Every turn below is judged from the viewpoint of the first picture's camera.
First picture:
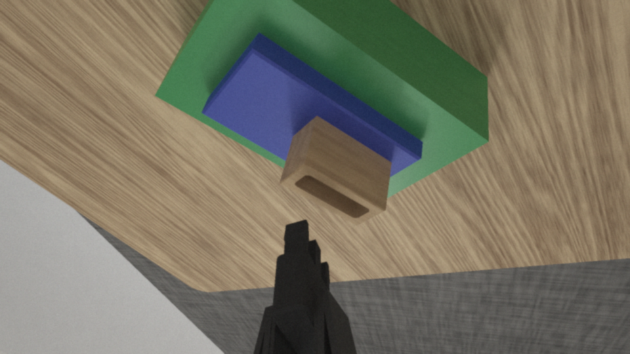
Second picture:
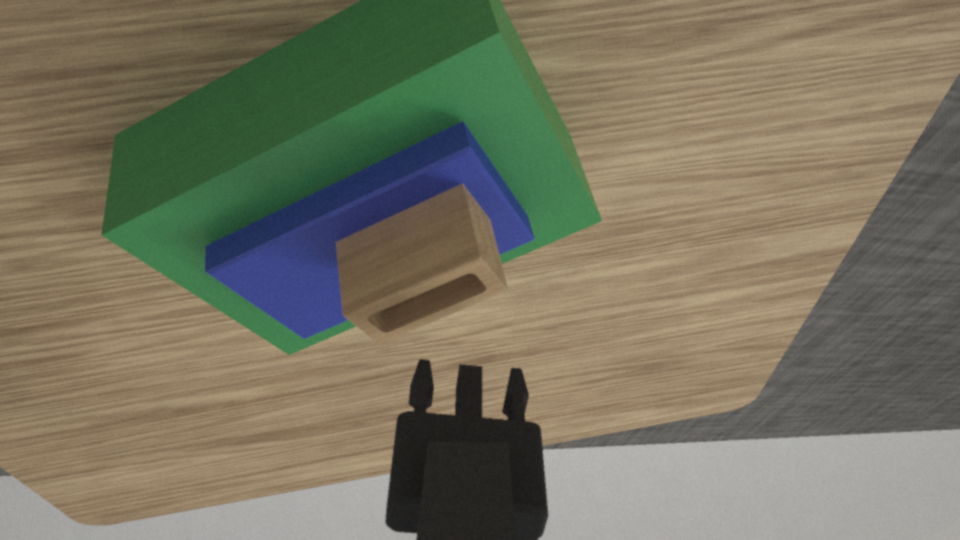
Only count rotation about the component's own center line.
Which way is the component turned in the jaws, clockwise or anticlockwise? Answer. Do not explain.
Clockwise
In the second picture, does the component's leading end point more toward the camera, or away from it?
Away
